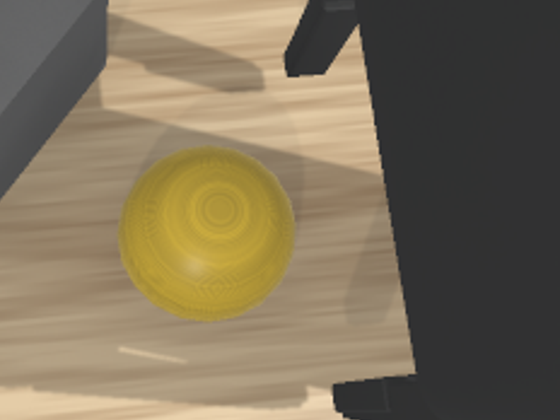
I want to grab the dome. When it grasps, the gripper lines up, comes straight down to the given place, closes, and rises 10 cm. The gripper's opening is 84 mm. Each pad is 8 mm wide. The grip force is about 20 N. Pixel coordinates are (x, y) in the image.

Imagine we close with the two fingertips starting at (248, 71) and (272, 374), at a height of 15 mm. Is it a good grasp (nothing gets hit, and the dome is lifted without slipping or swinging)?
No
